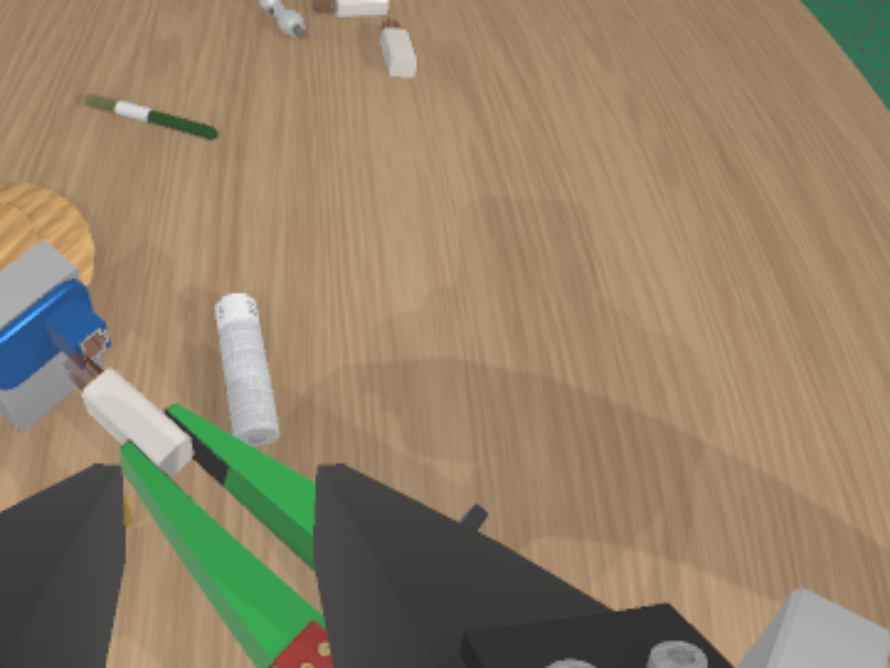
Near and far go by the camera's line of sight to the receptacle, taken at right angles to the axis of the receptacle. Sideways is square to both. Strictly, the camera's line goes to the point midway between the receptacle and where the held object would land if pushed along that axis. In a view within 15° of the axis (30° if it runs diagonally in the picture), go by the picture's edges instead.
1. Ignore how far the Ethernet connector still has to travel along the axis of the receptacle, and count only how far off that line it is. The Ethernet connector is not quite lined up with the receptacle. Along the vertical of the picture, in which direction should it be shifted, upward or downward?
Upward
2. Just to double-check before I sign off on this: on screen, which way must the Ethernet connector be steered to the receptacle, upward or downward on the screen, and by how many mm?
Upward, 9.8 mm
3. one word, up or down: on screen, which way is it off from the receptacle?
down
